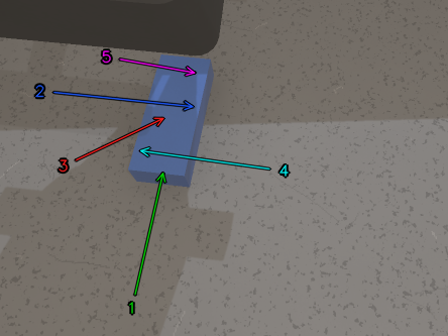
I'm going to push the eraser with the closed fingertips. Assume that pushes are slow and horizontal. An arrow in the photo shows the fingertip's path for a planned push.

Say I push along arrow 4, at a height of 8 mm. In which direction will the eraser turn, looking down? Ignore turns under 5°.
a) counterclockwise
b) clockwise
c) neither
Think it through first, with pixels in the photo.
The push goes from (269, 168) to (140, 150).
In the photo, it goes mostly left.
The center of mass is at (174, 118).
The push's line passes below the center of mass.
Pushing left, below the center of mass, turns it clockwise.
Answer: b
